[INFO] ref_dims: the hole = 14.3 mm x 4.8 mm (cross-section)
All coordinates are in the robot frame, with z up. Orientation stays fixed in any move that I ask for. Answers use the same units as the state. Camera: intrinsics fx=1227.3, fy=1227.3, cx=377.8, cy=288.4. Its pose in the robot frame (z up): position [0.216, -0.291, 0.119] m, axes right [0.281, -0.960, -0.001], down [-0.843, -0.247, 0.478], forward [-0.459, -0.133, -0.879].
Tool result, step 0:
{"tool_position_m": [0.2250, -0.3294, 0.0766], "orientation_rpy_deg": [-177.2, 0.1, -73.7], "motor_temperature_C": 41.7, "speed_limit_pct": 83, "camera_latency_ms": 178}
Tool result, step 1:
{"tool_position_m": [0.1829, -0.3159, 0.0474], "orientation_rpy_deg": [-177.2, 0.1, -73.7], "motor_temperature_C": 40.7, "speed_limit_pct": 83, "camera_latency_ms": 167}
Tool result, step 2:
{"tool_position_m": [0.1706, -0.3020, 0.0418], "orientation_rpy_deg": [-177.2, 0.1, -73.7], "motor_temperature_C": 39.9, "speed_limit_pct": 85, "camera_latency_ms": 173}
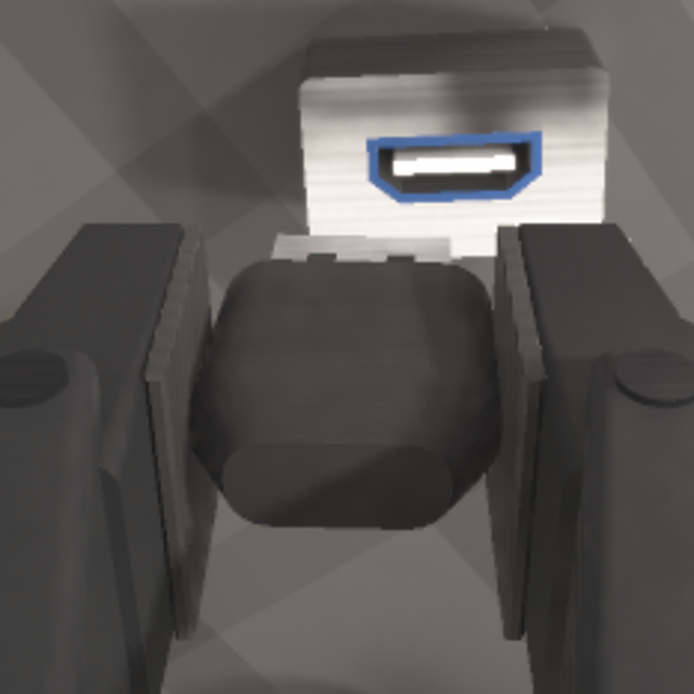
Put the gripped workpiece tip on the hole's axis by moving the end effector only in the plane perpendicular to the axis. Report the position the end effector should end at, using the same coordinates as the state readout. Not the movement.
[0.1736, -0.3097, 0.0418]

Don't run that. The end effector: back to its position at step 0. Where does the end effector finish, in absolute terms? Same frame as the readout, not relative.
[0.2250, -0.3294, 0.0766]
